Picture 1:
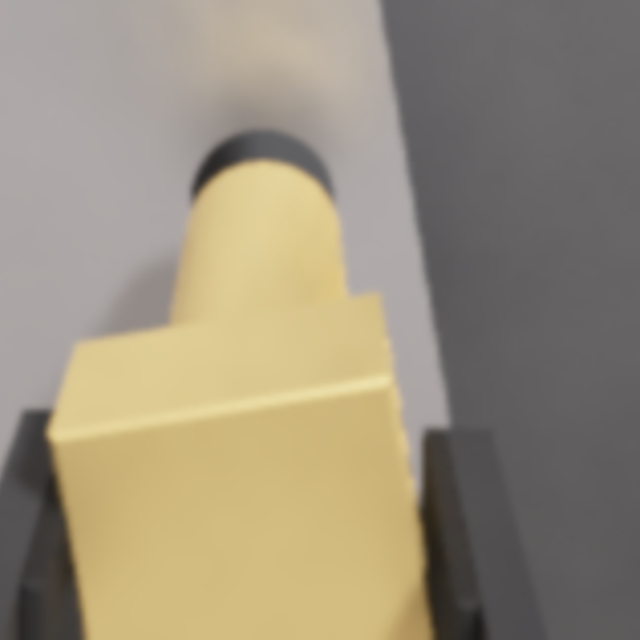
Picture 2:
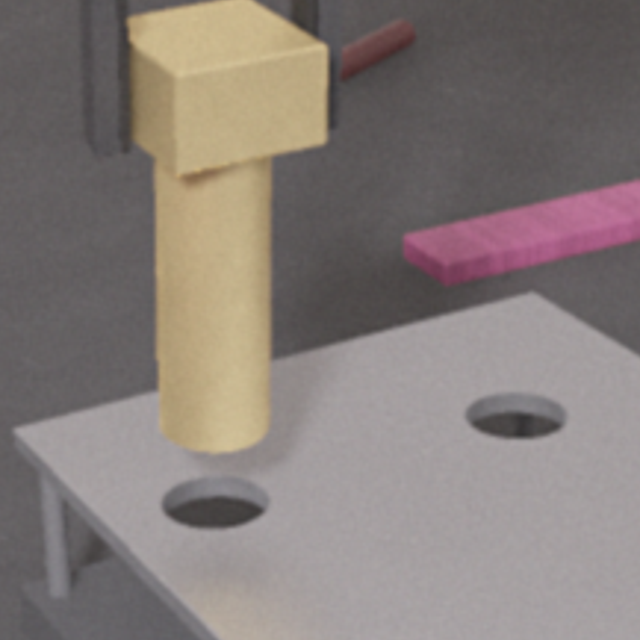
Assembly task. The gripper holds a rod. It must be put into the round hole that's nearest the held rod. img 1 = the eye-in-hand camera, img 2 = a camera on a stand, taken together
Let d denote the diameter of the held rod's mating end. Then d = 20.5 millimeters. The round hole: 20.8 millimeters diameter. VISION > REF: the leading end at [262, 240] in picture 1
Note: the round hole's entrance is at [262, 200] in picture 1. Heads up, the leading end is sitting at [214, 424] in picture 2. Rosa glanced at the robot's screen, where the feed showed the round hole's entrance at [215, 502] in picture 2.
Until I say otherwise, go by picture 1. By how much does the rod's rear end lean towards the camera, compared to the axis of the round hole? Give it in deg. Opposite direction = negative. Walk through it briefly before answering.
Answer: If it were straight, the rod would be seen about 23° from end-on
It's seen about 20° from end-on
Its rear end leans 23 - 20 = 3° closer to the camera, so its leading end points farther from the camera
Answer: 3

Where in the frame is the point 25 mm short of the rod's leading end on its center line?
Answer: [260, 318]

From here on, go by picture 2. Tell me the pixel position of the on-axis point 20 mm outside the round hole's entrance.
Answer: [211, 408]

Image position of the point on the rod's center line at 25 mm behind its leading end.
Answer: [213, 305]

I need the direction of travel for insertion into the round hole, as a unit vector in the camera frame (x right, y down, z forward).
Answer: [0.04, 0.92, 0.39]

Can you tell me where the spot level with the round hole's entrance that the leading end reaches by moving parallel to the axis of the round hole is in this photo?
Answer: [217, 506]

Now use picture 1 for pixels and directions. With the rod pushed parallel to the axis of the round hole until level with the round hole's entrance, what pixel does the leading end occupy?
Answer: [262, 189]
